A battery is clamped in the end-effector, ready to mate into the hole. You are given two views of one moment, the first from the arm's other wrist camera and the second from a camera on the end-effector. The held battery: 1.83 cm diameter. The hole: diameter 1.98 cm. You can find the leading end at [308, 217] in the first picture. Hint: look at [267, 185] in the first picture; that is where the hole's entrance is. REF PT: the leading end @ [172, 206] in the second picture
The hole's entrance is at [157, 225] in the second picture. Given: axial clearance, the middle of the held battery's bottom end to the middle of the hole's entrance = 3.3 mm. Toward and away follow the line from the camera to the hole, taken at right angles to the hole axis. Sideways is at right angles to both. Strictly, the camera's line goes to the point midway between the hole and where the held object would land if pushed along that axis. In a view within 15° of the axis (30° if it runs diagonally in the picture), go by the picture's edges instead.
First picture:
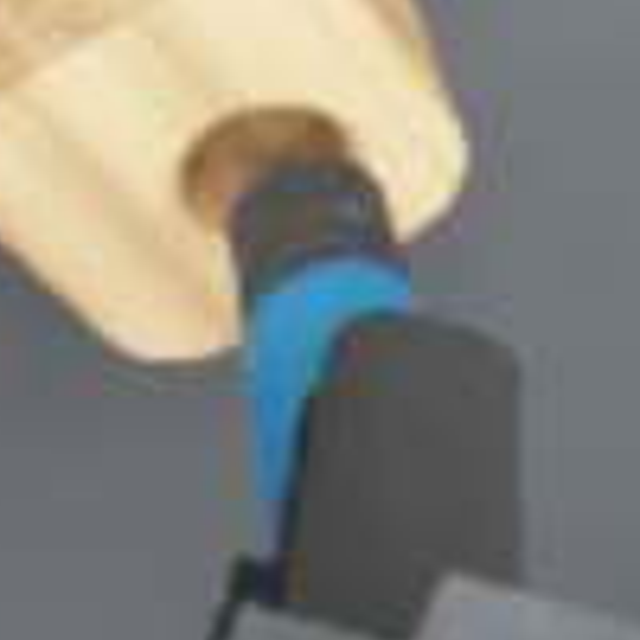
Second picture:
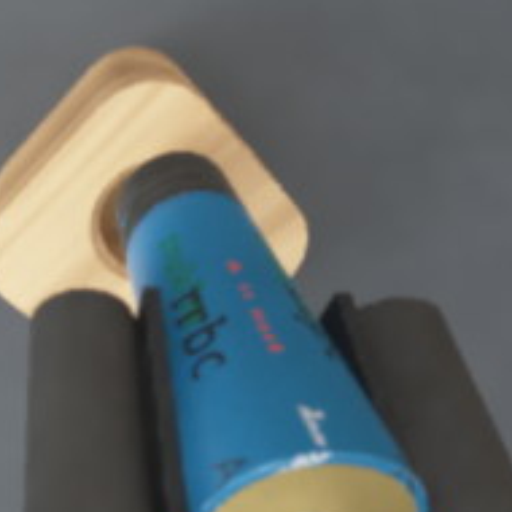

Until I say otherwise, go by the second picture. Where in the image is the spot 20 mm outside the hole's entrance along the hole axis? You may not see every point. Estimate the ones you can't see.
[177, 283]
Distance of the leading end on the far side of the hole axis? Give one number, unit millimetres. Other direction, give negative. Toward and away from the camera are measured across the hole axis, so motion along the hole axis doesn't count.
-3.7
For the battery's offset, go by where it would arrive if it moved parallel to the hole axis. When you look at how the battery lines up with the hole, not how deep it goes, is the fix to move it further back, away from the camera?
Yes
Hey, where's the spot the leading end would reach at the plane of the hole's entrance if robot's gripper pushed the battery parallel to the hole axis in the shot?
[169, 198]
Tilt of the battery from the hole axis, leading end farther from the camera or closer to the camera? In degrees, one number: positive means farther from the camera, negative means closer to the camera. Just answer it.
0.0
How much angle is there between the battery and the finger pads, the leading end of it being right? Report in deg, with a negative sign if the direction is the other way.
0.0
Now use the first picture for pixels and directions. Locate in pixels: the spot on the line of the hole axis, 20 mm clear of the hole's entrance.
[291, 321]
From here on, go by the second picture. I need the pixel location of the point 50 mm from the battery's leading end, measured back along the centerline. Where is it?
[255, 411]
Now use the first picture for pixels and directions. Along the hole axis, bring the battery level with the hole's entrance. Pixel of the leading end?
[304, 197]
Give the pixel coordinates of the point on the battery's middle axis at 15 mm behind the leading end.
[329, 319]
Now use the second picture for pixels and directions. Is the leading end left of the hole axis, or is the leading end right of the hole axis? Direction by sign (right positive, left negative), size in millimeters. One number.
3.2
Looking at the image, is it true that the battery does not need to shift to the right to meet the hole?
Yes
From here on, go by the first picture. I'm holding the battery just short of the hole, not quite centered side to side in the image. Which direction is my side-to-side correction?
Leftward.
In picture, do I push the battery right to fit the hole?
No
